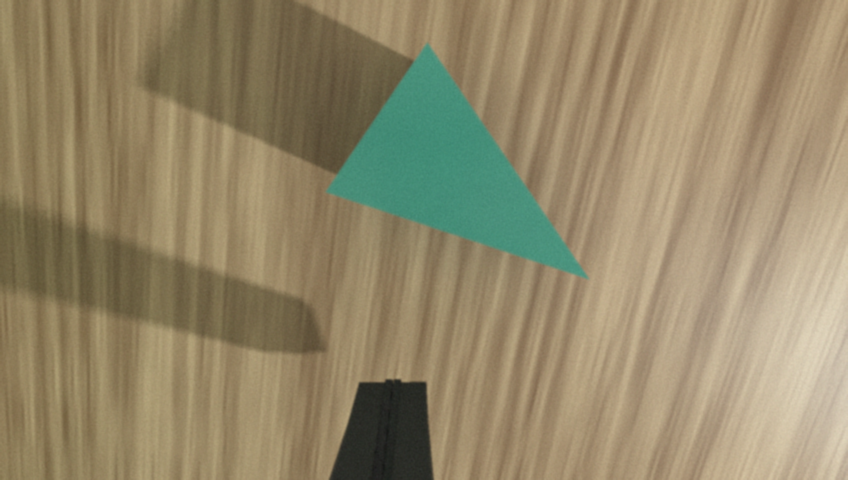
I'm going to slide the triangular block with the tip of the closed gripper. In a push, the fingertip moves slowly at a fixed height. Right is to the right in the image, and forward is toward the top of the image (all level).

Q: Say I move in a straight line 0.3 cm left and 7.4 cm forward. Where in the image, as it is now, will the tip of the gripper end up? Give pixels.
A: (374, 109)

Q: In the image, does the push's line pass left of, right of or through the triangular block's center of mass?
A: Left of it

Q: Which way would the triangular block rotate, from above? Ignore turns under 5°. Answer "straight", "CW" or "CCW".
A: CW
